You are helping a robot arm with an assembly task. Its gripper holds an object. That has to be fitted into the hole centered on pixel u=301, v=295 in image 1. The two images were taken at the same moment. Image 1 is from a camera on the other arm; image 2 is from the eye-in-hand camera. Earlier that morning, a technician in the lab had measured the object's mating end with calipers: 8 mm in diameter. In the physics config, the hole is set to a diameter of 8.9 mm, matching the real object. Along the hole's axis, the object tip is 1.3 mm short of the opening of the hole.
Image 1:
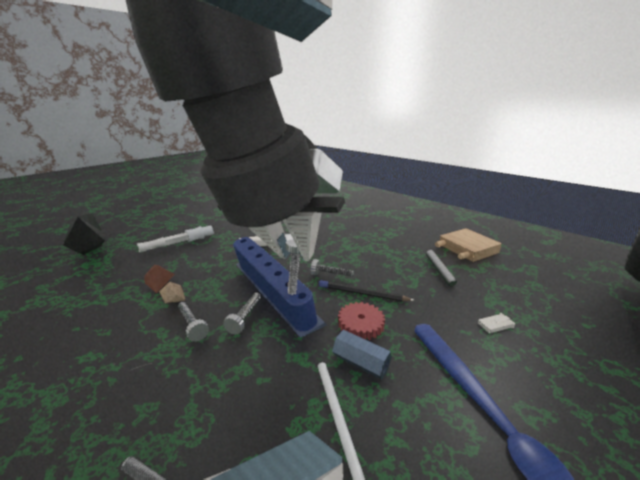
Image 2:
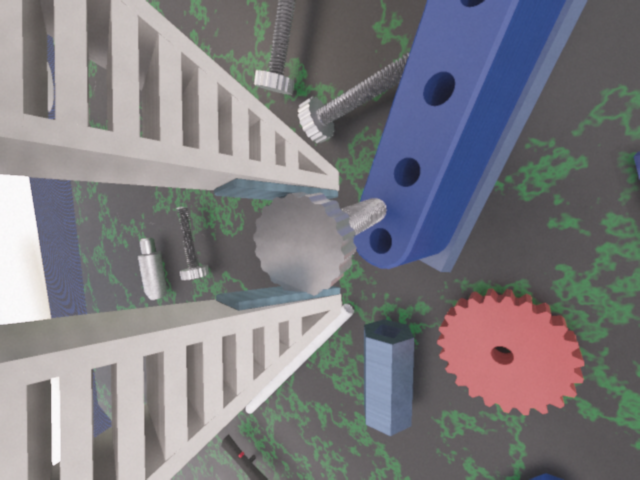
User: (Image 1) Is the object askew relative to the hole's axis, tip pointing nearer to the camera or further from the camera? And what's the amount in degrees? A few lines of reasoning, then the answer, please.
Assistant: Tip at [291, 292]
30 mm back along its center line: [294, 263]
If it were straight, that would be at [285, 266]
The difference has a component of 2.2 px further from the camera
At about 0.63 px/mm, that's 2.2 / 0.63 = 3.5 mm
Its rear end leans asin(3.5 / 30) = 7° that way, so its tip points nearer to the camera
=> 7 degrees nearer
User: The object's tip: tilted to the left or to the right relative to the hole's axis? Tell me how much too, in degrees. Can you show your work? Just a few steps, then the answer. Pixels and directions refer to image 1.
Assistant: Tip at [291, 292]
30 mm back along its center line: [294, 263]
If it were straight, that would be at [285, 266]
The difference has a component of 9.5 px to the right
At about 1.12 px/mm, that's 9.5 / 1.12 = 8.5 mm
Its rear end leans asin(8.5 / 30) = 16° that way, so its tip points to the left
=> 16 degrees left
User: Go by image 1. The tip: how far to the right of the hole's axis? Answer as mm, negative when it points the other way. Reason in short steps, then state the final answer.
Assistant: Tip at [291, 292], hole at [301, 295]
Gap along the axis ≈ 1.3 mm
Pushed straight in, it lands at [292, 293]
Its miss has a component of 8.9 px to the left
Scale that way ≈ 1.08 px/mm
Offset = 8.9 / 1.08 = 8.2 mm
=> -8.2
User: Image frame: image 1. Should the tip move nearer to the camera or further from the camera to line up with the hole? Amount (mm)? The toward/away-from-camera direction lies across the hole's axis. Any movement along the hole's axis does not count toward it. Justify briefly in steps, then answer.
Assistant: Image 1: tip at [291, 292], hole at [301, 295]
Image 2: tip at [375, 209], hole at [380, 241]
Let g be the gap along the axis, d the offset away from image 1's camera, and s the offset to the right in image 1
s ≈ -8.3 mm
In image 1 it looks 5.0 mm out along the axis: 0.76 g + 0.64 d + 0.01 s = 5.0
In image 2 it looks -0.1 mm out along the axis: 0.54 g - 0.71 d - 0.45 s = -0.1
Solving: g = 1.3 mm, d = 6.4 mm
=> 6.4 mm nearer
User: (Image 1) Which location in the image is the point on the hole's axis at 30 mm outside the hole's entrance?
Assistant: [296, 269]
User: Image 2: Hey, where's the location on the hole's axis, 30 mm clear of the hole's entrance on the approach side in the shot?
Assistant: [318, 251]
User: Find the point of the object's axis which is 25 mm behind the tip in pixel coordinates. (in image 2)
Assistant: [347, 222]
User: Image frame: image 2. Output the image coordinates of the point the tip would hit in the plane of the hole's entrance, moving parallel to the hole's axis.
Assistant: [377, 209]
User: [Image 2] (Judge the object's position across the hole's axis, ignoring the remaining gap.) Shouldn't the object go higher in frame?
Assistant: No
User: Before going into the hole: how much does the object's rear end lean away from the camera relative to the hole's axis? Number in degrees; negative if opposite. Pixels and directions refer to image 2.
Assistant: -16
